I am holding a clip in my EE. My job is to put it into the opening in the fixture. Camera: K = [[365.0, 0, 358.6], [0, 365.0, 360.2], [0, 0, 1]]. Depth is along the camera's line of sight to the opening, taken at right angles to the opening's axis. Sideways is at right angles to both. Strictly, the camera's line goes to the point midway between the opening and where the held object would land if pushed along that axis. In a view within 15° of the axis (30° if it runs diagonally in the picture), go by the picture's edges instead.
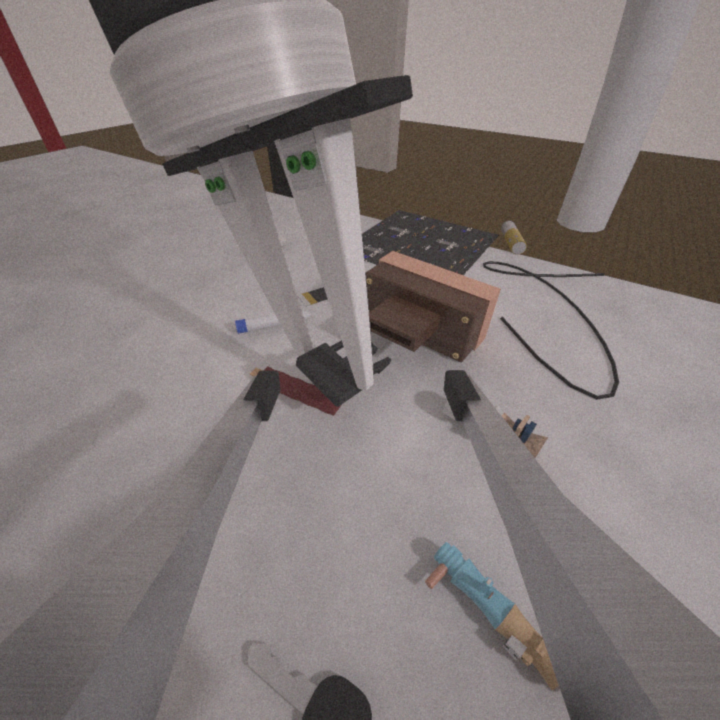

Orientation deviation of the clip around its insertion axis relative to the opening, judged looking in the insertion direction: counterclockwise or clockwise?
clockwise
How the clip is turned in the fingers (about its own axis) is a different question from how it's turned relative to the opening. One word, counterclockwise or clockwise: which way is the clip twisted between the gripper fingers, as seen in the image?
clockwise
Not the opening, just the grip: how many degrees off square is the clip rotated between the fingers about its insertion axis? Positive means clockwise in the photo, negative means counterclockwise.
32.0°
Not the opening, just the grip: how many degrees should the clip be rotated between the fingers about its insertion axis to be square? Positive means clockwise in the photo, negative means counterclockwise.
-32.0°
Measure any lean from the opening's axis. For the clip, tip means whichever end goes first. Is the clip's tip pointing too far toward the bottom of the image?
Yes
